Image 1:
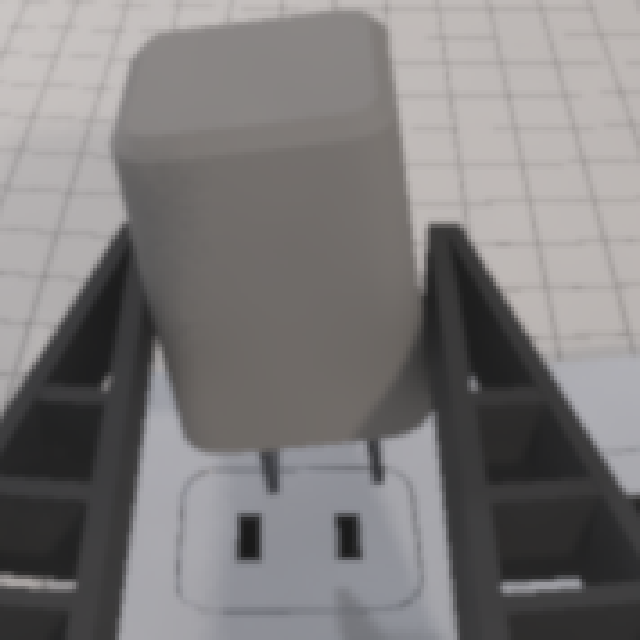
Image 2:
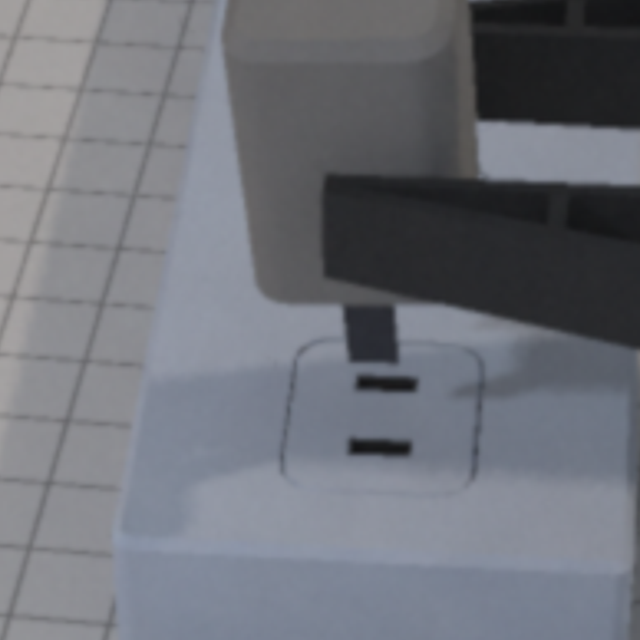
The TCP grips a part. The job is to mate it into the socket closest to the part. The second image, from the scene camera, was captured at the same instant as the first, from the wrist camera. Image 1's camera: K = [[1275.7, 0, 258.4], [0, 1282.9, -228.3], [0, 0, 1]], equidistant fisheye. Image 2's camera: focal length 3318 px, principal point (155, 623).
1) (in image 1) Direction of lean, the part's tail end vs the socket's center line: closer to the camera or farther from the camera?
farther

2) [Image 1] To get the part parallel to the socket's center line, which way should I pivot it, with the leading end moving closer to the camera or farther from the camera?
farther

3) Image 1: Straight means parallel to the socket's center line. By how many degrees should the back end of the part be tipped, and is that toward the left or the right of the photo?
8°, toward the right.

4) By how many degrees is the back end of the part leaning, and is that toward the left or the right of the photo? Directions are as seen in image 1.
8°, toward the left.

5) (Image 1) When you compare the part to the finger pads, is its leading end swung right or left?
right

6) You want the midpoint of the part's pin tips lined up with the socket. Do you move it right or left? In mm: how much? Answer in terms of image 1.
left, 3.2 mm

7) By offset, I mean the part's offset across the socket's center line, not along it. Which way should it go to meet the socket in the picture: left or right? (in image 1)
Left

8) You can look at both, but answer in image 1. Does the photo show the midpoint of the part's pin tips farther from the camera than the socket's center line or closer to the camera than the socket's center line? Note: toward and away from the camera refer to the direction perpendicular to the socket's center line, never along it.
farther
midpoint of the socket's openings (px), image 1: (298, 537)
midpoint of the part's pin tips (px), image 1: (326, 473)
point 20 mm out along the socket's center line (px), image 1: (300, 439)
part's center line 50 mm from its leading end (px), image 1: (265, 139)
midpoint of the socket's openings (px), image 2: (383, 415)
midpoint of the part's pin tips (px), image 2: (378, 324)
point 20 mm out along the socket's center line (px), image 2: (384, 291)
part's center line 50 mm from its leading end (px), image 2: (347, 23)
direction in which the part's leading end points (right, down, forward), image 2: [0.12, 0.62, 0.77]
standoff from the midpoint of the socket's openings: 12.2 mm
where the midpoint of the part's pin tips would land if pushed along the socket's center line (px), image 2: (378, 398)
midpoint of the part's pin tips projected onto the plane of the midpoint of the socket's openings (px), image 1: (324, 531)

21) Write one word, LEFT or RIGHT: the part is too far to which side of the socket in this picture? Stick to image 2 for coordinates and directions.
LEFT

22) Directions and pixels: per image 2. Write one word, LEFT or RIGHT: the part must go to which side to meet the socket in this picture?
RIGHT
